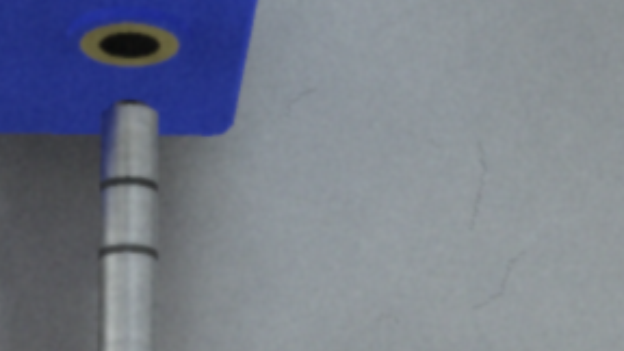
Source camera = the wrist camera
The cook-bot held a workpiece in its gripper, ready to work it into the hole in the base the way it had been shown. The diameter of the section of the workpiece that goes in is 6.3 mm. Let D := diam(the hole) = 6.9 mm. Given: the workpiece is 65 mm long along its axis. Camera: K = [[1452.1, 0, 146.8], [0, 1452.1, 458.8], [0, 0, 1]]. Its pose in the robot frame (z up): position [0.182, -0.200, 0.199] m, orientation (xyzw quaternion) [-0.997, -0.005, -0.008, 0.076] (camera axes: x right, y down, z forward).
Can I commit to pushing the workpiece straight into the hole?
Yes. It's lined up and straight, so slide it straight in.
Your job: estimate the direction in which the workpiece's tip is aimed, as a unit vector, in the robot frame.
[0.00, 1.00, 0.00]
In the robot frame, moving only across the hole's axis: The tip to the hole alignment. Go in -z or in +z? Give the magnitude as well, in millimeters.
0 mm
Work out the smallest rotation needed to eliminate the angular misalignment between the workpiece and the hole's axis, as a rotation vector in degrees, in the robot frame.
[0, 0, 0]
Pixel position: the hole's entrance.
(129, 45)
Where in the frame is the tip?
(129, 107)
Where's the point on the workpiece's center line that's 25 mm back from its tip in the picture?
(127, 328)
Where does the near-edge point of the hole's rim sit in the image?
(129, 31)
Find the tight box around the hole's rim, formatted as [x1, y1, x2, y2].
[98, 31, 160, 58]
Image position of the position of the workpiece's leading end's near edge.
(129, 99)
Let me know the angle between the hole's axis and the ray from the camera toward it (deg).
65.4°
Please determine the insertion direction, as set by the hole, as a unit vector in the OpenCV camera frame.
[0.01, -0.99, 0.15]
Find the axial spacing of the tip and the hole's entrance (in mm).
7 mm
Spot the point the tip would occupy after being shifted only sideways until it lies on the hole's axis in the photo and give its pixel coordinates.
(128, 106)
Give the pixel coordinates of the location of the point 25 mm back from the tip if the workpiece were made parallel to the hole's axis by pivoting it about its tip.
(127, 328)
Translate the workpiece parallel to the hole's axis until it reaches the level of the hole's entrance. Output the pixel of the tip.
(130, 46)
